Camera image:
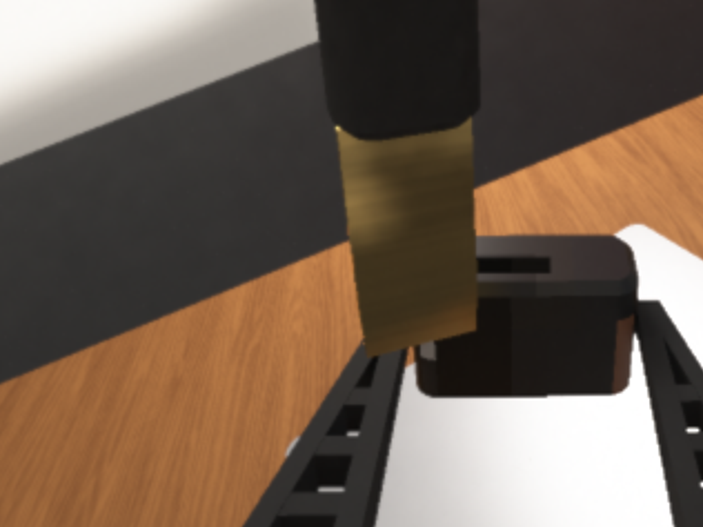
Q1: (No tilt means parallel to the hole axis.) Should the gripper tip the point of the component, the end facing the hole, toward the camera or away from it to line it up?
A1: Away from it

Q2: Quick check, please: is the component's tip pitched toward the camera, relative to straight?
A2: Yes

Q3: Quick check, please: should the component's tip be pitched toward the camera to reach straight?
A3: No

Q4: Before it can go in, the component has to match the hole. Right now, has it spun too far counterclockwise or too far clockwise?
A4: counterclockwise

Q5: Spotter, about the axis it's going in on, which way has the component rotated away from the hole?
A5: Counterclockwise

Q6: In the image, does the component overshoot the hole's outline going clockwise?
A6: No.

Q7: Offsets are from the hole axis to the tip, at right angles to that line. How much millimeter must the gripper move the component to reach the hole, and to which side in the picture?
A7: 11.4 mm to the right

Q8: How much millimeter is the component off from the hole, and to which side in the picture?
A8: 11.4 mm to the left

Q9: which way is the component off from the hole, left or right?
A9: left

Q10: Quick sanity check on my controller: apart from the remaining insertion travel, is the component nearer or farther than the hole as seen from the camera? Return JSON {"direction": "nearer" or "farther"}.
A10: {"direction": "nearer"}

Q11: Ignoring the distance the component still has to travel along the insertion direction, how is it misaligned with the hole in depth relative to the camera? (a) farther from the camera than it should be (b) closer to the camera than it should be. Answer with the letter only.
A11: b
